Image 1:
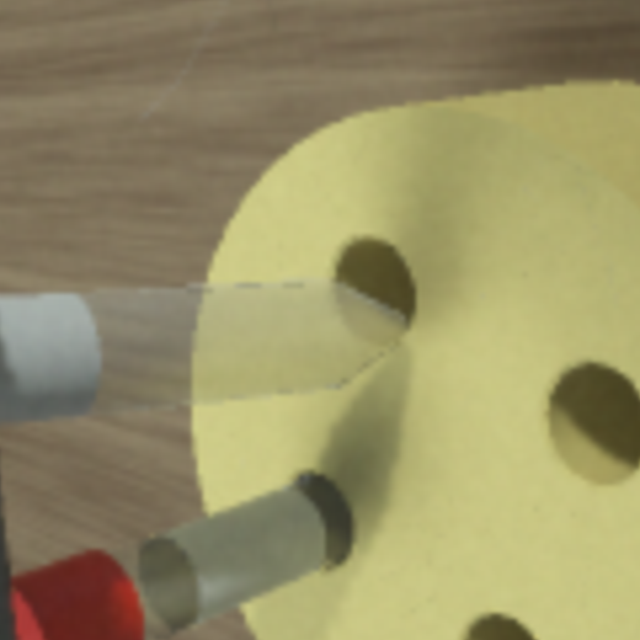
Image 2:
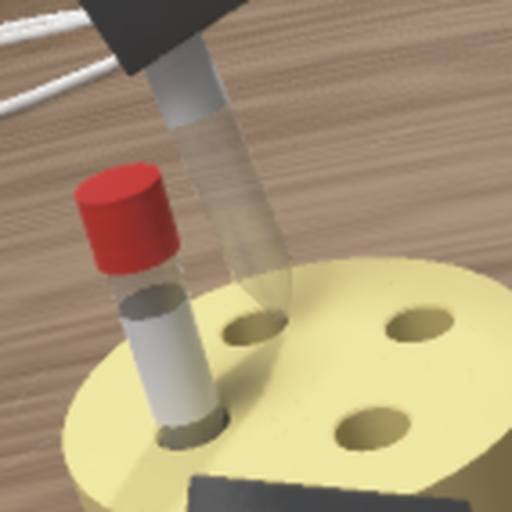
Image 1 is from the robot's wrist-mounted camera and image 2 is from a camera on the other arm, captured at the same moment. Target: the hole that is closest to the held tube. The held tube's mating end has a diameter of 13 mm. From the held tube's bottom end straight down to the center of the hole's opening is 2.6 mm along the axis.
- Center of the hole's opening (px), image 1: (370, 293)
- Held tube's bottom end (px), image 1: (400, 327)
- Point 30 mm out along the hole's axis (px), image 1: (200, 342)
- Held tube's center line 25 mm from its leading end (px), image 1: (238, 341)
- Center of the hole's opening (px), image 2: (252, 326)
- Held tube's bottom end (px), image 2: (283, 316)
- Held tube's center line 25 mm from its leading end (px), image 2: (238, 208)
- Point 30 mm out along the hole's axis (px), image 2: (218, 199)
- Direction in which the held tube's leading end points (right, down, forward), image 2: [0.35, 0.80, 0.48]
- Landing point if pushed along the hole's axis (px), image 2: (286, 327)
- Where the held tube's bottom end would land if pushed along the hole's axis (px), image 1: (413, 323)

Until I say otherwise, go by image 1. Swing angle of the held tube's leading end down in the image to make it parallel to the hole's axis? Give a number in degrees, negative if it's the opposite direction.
-9

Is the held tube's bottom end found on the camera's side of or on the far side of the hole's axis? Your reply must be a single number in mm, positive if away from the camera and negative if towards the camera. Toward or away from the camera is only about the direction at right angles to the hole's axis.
-6

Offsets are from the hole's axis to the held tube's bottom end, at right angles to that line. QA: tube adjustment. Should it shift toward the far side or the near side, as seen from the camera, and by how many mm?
Far side, 6 mm

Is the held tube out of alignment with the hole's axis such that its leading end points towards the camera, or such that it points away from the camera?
Towards

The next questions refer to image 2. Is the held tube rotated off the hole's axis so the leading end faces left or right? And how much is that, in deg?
8° right

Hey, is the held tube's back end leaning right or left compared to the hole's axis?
Left
